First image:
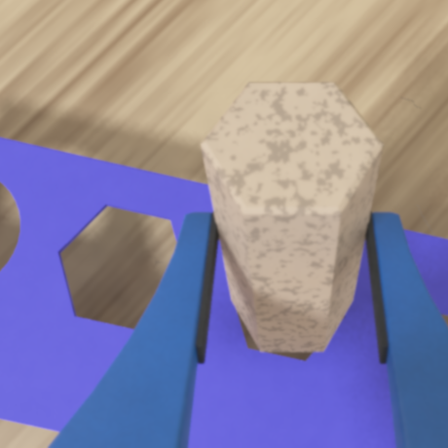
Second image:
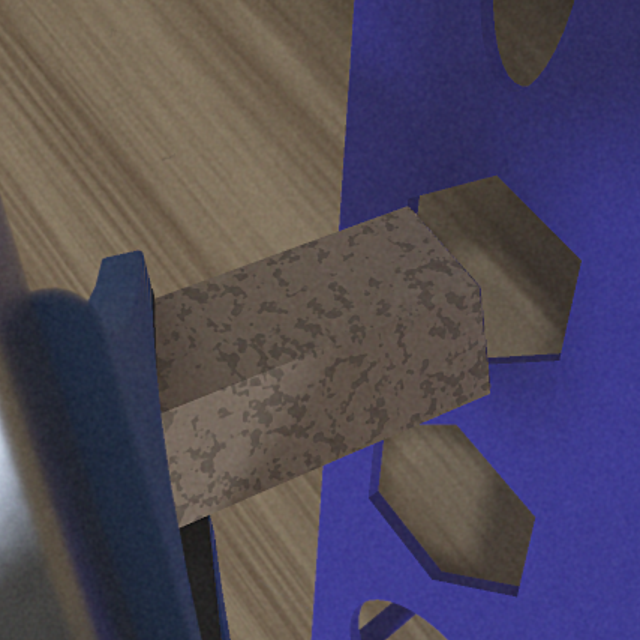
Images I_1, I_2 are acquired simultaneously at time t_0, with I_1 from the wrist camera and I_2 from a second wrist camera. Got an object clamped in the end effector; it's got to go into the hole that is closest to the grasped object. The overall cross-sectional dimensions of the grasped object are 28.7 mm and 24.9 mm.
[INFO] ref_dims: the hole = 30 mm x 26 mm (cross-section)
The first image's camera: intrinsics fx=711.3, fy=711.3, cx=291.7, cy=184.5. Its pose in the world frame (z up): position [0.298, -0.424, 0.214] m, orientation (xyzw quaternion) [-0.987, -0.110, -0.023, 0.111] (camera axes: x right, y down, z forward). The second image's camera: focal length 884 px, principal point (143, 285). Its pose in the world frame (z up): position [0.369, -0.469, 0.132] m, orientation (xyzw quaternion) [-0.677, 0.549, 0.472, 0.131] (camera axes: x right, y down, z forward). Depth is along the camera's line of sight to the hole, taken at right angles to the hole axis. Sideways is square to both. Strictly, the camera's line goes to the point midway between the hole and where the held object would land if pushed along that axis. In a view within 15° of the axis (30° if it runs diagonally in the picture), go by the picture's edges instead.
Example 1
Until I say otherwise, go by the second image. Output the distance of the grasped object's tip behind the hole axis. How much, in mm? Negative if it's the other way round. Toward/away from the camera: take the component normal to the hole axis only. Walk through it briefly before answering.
Tip at (425, 306), hole at (480, 276)
Gap along the axis ≈ 12.4 mm
Pushed straight in, it lands at (481, 275)
Its miss has a component of 1.0 px toward the viewer
Scale that way ≈ 5.86 px/mm
Offset = 1.0 / 5.86 = 0.2 mm
Answer: -0.2

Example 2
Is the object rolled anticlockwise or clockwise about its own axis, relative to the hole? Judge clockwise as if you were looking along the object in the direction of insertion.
anticlockwise

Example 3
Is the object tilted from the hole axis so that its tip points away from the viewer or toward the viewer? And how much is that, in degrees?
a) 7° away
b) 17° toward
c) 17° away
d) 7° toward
b

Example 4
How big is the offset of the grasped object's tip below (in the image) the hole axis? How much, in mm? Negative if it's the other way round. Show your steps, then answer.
Tip at (425, 306), hole at (480, 276)
Gap along the axis ≈ 12.4 mm
Pushed straight in, it lands at (481, 275)
Its miss has a component of 0.6 px toward the top of the picture
Scale that way ≈ 7.37 px/mm
Offset = 0.6 / 7.37 = 0.1 mm
Answer: -0.1
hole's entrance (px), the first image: (288, 303)
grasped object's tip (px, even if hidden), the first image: (292, 301)
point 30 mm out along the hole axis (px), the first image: (297, 296)
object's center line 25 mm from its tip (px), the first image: (292, 256)
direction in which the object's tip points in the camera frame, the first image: [0.00, 0.51, 0.86]
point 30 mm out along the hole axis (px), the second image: (335, 359)
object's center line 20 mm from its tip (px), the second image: (291, 360)
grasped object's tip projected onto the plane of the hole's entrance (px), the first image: (288, 304)

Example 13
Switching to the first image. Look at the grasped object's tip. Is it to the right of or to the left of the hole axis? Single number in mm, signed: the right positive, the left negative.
0.2
